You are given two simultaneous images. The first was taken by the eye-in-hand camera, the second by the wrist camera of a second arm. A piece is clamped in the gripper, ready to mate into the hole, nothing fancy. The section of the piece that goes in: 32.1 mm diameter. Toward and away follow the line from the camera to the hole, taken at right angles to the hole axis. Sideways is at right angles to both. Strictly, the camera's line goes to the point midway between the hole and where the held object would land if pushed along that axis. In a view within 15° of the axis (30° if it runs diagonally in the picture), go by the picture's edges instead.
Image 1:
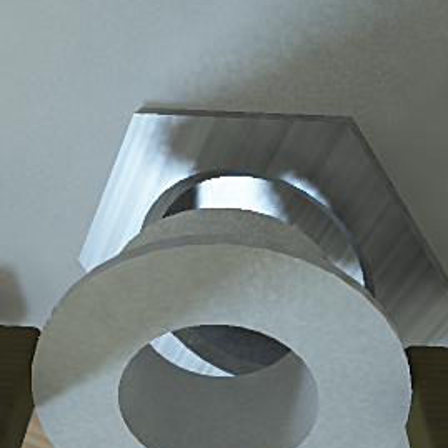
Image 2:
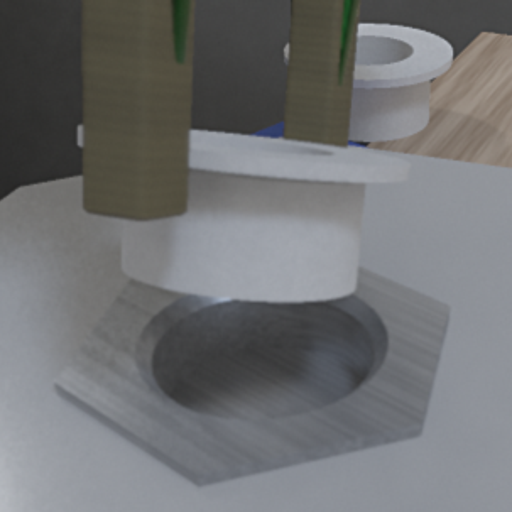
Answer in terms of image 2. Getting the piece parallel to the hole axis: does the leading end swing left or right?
Right
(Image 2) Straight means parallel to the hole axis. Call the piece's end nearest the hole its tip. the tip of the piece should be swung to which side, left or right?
right
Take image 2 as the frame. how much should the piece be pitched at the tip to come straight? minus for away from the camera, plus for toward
-19.1°
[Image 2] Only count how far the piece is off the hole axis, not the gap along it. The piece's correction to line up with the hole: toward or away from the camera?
Toward
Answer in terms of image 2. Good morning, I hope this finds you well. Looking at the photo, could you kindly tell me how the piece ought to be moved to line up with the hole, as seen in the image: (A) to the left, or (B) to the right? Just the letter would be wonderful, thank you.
B
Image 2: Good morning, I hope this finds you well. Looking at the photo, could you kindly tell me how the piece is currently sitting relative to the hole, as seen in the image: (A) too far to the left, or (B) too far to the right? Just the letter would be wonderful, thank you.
A
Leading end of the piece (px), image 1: (221, 311)
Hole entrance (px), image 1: (248, 284)
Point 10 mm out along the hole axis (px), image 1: (222, 323)
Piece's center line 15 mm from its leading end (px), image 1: (218, 388)
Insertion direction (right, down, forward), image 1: [0.43, -0.50, 0.75]
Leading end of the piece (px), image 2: (241, 275)
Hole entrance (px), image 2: (263, 341)
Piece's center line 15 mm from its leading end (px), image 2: (247, 164)
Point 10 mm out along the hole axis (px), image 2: (257, 281)
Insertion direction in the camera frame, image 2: [-0.01, 0.76, 0.65]
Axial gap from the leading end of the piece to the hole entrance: 10.5 mm
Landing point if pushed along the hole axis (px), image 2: (248, 338)
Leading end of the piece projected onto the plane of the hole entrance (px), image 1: (249, 271)
